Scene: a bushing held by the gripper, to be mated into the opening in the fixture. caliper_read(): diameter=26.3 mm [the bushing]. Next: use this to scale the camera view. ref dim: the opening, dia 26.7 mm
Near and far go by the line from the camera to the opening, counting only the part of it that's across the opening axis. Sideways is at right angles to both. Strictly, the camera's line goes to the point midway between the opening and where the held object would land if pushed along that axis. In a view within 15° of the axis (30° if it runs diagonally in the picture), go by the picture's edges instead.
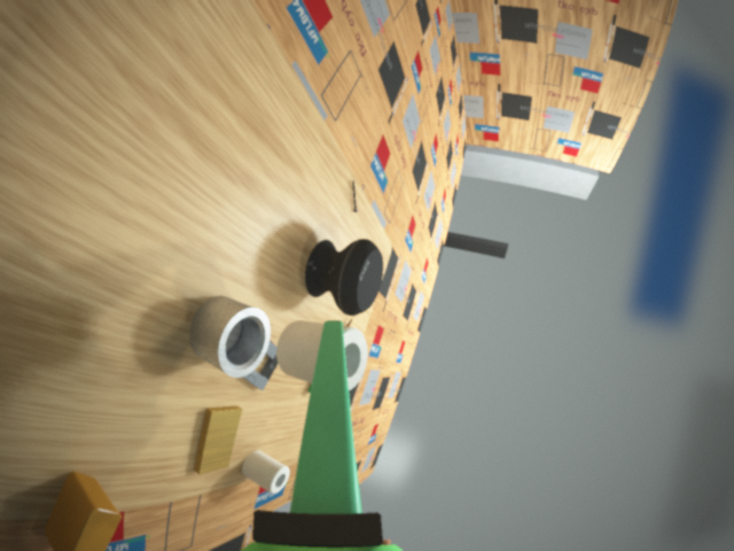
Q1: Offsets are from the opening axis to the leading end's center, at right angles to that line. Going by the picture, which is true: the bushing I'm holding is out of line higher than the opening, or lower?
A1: higher
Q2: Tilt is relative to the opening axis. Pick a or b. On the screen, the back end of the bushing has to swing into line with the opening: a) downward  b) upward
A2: a
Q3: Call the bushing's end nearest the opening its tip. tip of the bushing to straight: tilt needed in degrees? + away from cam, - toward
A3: -13.7°
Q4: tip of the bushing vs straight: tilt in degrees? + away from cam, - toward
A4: +13.7°
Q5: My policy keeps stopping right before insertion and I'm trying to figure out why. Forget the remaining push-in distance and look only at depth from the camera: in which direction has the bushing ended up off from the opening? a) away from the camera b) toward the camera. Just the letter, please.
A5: b
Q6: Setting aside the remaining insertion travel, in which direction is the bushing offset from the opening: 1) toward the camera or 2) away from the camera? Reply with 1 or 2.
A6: 1
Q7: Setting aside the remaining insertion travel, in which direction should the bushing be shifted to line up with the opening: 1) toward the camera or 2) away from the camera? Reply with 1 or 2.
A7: 2
